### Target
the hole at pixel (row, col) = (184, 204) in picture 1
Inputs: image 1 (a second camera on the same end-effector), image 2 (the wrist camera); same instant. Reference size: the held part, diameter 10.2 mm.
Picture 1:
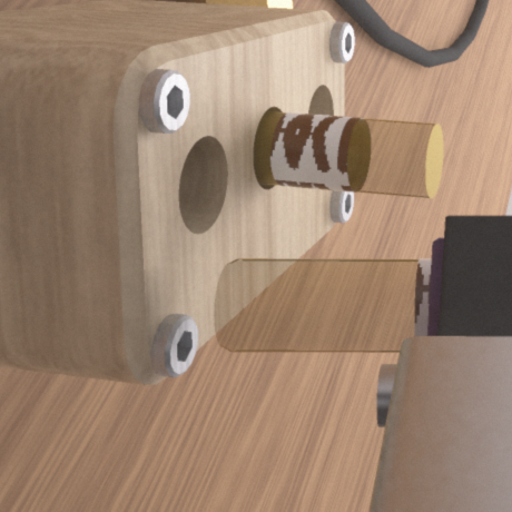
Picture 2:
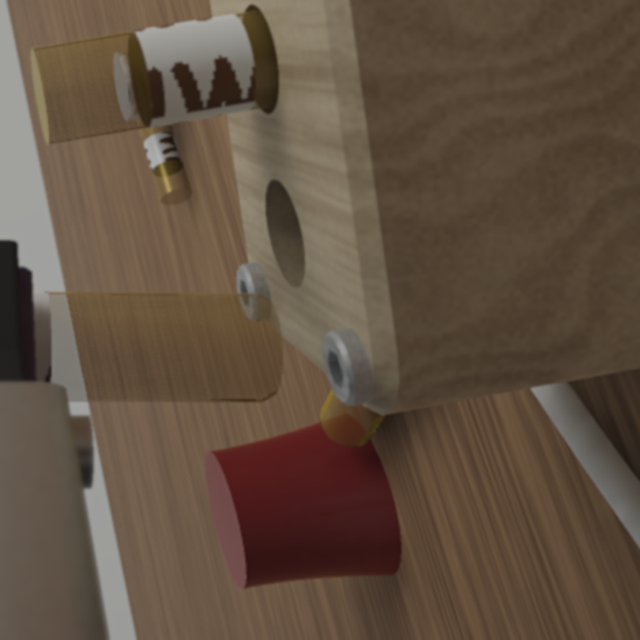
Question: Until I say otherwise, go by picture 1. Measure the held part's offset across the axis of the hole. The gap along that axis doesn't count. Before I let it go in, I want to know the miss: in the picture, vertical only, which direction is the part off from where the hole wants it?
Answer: Down
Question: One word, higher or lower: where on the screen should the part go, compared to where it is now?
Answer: higher
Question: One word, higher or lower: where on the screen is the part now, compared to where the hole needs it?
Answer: lower
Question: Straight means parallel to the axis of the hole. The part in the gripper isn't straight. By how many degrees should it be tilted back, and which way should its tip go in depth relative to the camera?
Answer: 9°, tip away from the camera
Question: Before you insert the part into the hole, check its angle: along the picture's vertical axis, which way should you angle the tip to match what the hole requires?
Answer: Up
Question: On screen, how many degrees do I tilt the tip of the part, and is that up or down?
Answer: 5°, up
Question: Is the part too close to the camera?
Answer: Yes.
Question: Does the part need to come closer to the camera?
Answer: No.
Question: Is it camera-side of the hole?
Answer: Yes.
